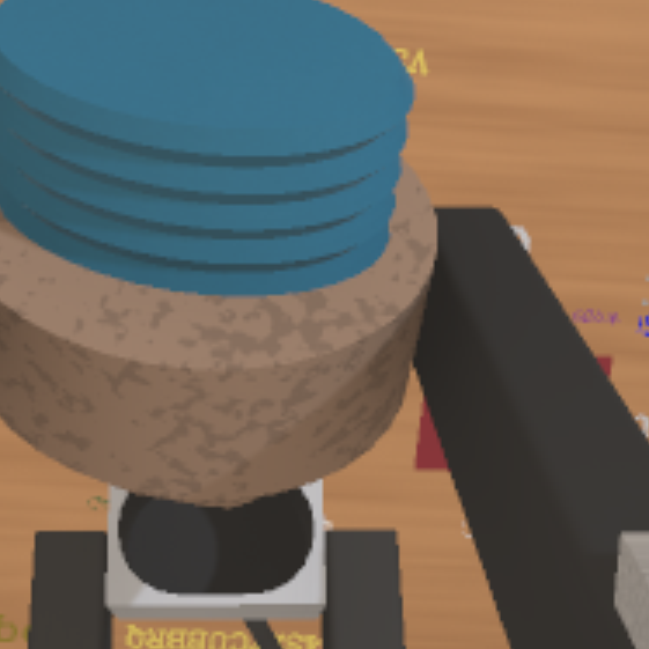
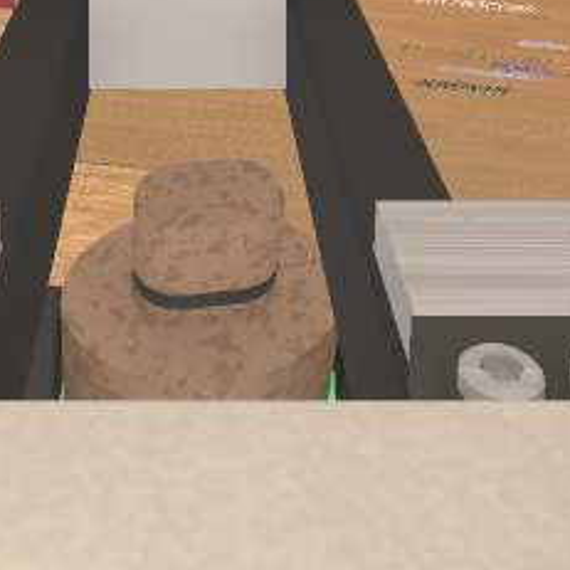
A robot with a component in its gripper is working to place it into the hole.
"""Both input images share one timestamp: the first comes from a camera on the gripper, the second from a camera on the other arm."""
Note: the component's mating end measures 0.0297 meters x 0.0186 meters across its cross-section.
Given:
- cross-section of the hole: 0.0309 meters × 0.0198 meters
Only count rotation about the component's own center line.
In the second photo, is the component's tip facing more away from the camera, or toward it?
Toward
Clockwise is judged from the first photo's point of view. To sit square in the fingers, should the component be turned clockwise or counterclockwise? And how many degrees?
Counterclockwise, 10°
